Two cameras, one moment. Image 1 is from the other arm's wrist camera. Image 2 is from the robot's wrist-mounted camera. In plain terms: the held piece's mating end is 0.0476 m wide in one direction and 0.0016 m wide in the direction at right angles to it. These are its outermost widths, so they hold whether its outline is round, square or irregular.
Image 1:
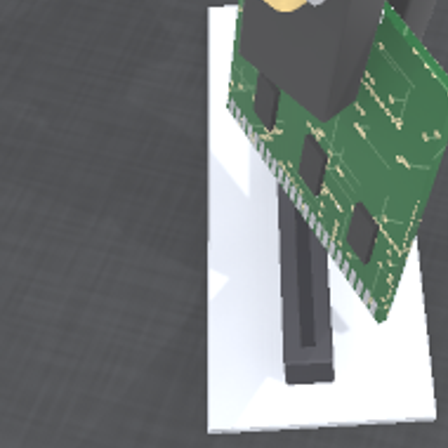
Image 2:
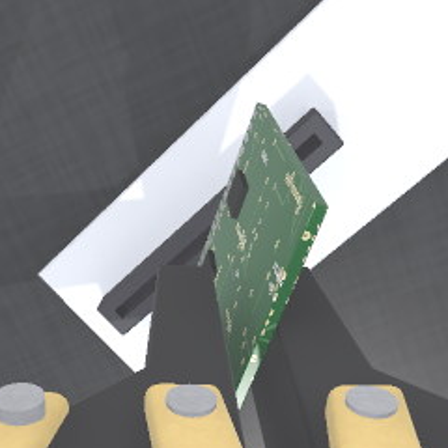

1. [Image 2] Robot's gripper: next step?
Tilt the held piece's rear end 6° left and 6° up in the image, pivoting on its leading end. Turn it 29° clockwise, as seen from its rear end. Then slide it straight in.
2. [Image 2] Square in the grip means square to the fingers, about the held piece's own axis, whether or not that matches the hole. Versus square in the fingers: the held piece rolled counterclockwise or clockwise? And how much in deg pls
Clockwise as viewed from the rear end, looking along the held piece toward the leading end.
clockwise, 16°
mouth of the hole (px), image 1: (301, 216)
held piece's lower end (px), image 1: (302, 209)
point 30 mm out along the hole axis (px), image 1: (293, 97)
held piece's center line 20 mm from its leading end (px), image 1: (318, 131)
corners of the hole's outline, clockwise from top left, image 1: (289, 103), (302, 102), (315, 346), (300, 347)
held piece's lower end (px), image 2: (213, 235)
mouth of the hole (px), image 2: (212, 231)
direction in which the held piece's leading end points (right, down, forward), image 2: [0.01, -0.48, 0.87]
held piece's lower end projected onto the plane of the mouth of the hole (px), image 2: (213, 232)
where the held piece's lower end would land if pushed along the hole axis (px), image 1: (303, 216)
